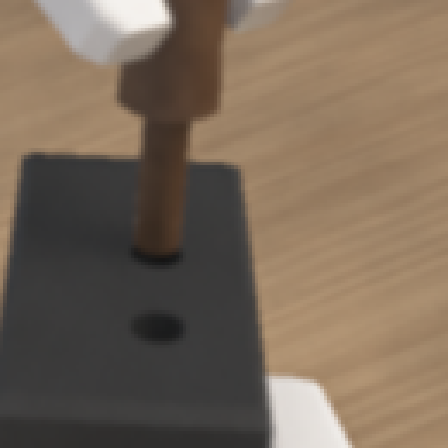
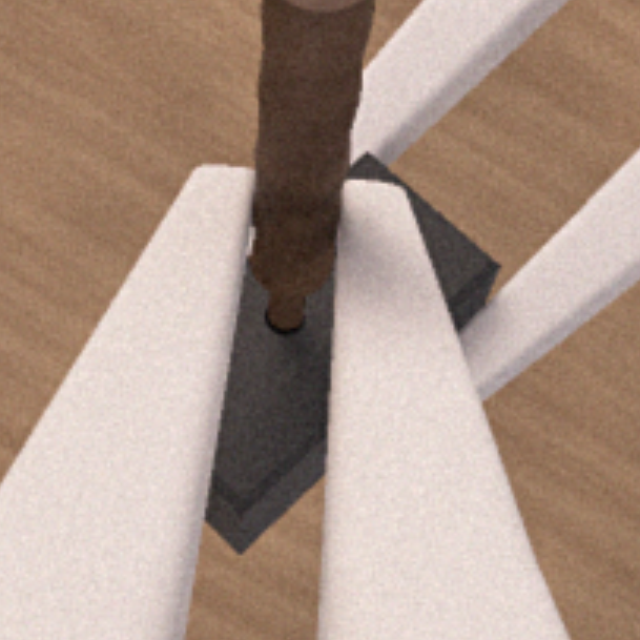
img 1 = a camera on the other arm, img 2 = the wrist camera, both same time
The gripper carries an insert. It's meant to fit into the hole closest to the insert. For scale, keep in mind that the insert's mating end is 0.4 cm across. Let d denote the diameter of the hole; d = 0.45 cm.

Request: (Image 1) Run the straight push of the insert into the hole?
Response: Yes. It's lined up and straight, so push it straight in.
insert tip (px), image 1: (156, 243)
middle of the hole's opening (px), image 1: (156, 253)
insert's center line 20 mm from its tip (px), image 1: (174, 25)
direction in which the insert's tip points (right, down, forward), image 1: [-0.03, 0.81, 0.59]
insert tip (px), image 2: (285, 313)
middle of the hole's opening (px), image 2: (284, 317)
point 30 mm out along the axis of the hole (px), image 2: (298, 187)
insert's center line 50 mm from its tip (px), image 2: (312, 57)
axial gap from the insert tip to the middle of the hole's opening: 1.1 mm
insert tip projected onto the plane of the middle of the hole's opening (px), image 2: (285, 317)
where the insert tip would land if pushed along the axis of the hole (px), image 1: (155, 254)

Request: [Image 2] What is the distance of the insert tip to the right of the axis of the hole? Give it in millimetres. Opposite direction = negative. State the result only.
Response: 0.1
